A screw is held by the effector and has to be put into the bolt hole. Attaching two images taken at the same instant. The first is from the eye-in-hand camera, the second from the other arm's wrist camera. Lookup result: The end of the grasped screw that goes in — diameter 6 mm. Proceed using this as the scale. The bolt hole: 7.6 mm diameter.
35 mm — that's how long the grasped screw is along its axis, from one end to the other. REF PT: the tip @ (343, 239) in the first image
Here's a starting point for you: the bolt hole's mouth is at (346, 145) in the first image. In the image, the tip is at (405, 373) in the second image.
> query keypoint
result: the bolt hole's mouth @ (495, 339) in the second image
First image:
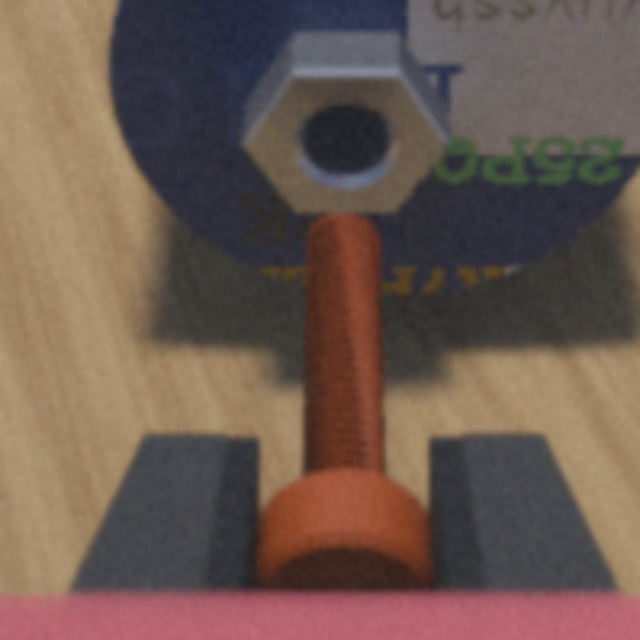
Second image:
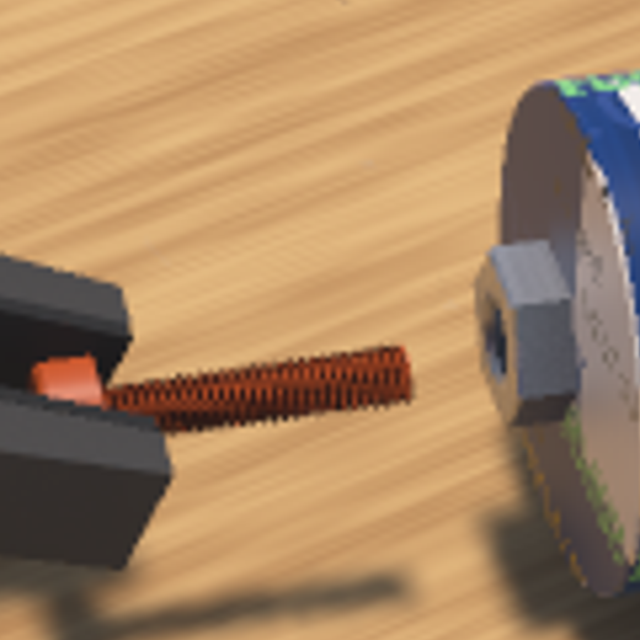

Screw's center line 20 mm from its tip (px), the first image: (343, 424)
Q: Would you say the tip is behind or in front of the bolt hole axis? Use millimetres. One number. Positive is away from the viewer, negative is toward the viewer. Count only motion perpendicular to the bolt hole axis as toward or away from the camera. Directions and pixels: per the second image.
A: 2
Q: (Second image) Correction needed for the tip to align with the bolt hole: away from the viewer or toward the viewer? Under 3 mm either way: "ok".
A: ok
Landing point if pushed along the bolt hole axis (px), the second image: (493, 361)
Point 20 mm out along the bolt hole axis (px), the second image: (287, 366)
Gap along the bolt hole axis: 9 mm
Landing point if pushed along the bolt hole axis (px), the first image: (343, 174)
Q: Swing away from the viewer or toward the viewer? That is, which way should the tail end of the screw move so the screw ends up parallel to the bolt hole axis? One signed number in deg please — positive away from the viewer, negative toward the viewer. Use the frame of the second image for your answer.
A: -0.2
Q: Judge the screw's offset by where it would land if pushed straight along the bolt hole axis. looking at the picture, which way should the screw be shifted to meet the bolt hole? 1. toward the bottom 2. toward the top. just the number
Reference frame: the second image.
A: 2
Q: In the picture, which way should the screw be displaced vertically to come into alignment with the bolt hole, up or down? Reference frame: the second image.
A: Up
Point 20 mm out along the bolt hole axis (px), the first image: (346, 309)
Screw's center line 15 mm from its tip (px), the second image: (249, 395)
